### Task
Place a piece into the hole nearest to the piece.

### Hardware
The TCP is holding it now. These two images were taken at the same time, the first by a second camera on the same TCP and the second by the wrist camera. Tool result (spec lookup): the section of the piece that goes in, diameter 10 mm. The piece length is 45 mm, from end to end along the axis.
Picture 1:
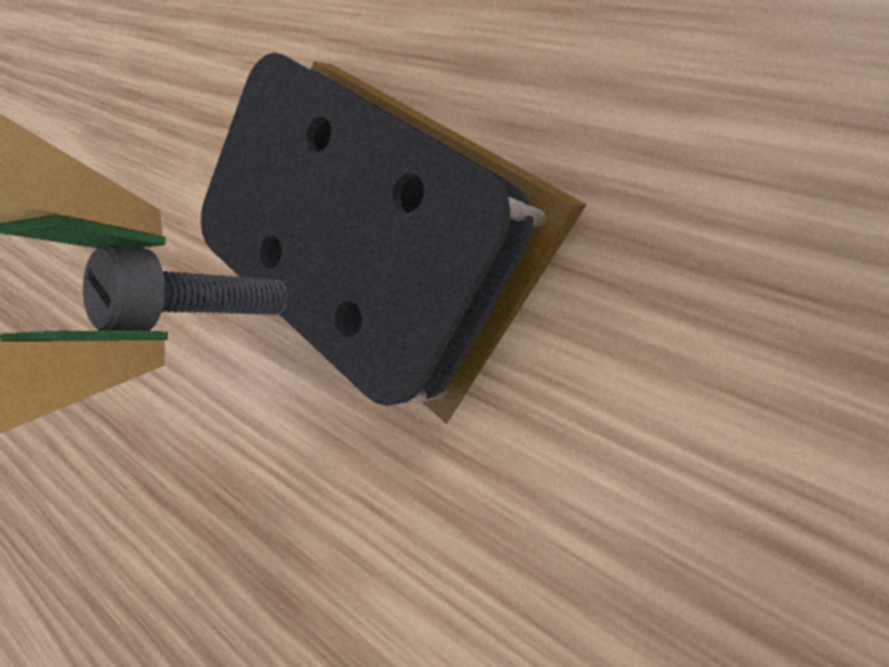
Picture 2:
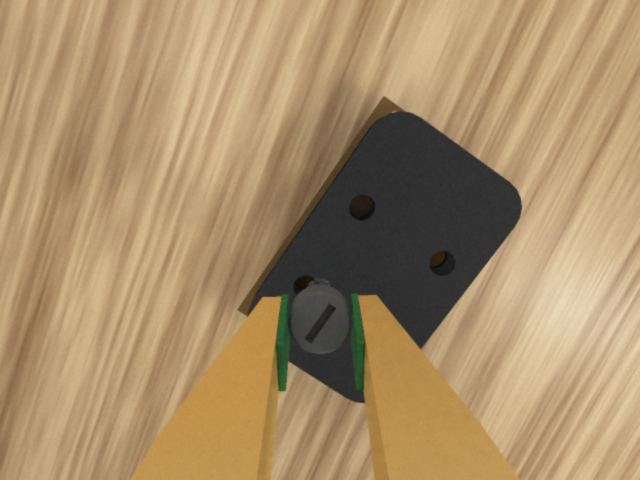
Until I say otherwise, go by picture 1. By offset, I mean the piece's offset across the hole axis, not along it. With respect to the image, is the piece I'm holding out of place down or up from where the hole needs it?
up

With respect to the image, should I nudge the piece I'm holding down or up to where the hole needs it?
down

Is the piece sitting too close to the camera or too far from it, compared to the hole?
Too far

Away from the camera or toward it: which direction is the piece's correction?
Toward the camera.

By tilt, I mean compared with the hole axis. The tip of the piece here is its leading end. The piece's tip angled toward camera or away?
toward
